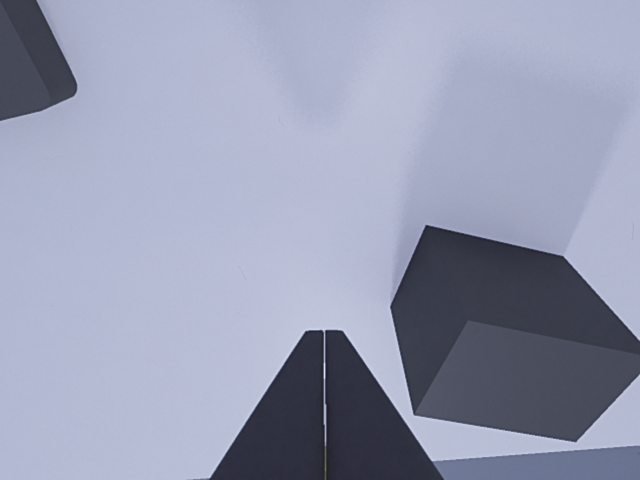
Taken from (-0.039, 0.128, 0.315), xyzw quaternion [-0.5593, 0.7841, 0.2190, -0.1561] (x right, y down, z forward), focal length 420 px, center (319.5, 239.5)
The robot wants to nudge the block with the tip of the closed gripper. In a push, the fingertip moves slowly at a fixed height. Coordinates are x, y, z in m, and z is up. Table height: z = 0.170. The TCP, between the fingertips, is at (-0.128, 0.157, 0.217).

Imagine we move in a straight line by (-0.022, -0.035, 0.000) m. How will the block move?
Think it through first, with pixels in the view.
The push goes from (324, 333) to (447, 355).
In the view, it goes mostly right.
The center of mass is at (496, 327). Projected to the push's height, it's at (517, 367).
The push's line passes through the center of mass.
Pushing right, through the center of mass, slides it with almost no turn.
Answer: It slides along with almost no turn.

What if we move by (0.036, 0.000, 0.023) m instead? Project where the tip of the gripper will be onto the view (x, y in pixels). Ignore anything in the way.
(273, 294)

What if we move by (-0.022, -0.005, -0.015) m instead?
(354, 342)

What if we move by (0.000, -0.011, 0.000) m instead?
(358, 324)
